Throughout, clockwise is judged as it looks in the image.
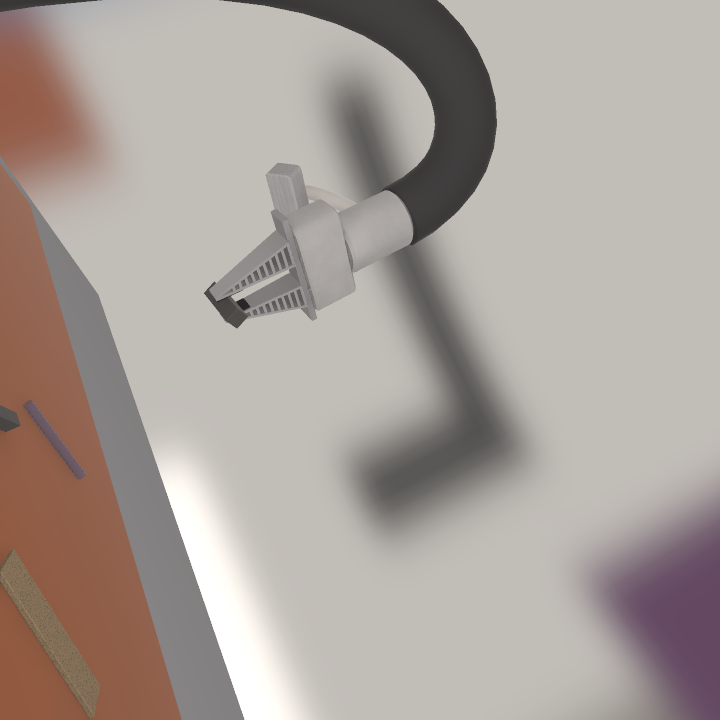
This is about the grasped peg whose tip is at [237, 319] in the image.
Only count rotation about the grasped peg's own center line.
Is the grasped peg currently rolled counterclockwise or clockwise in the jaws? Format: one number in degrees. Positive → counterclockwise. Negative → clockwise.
25
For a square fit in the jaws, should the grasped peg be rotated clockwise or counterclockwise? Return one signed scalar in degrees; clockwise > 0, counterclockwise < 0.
25
